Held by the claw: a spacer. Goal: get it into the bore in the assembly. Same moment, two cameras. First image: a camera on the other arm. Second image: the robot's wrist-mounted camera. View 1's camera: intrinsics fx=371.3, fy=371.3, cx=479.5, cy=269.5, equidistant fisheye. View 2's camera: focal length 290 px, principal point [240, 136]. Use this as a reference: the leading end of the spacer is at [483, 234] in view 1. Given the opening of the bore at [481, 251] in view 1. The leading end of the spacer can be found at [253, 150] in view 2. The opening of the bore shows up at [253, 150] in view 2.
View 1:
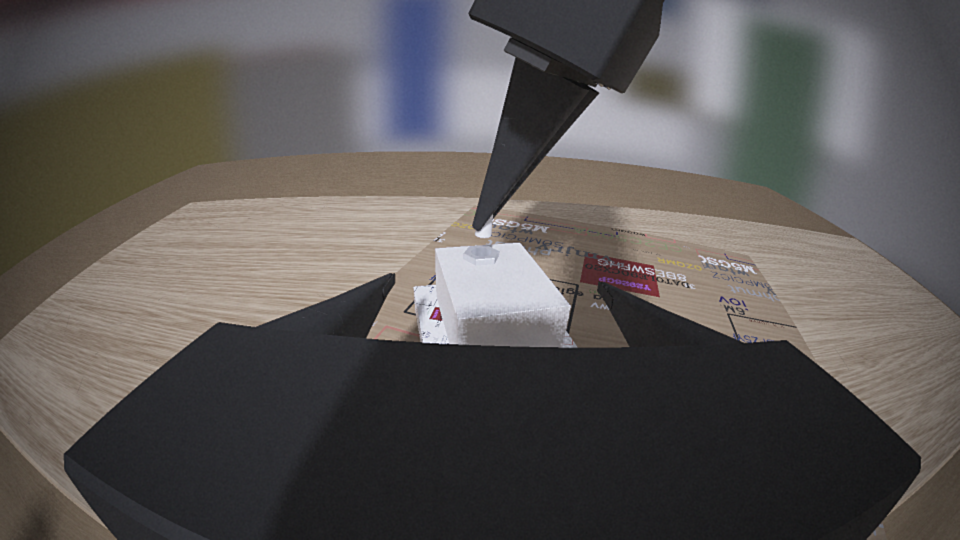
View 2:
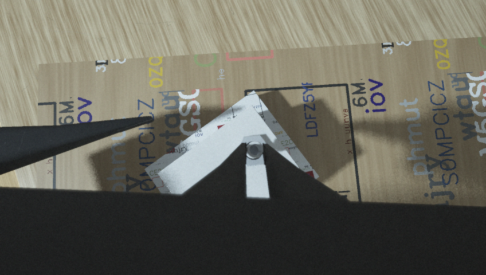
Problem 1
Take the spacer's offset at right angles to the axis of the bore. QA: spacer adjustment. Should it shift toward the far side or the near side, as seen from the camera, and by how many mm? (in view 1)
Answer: Far side, 1 mm

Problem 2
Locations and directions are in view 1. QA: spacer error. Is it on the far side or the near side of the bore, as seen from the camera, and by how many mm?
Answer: Near side, 1 mm
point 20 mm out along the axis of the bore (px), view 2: [255, 148]

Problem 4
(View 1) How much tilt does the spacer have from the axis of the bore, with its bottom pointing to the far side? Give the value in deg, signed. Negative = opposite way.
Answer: -2
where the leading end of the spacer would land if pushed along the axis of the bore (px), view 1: [482, 252]
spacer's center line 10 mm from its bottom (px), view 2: [254, 149]
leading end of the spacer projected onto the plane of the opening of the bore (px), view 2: [252, 151]
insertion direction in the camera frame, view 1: [-0.04, 0.88, 0.47]
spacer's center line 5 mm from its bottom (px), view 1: [483, 226]

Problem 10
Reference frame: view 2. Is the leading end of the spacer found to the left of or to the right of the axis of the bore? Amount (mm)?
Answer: left, 1 mm
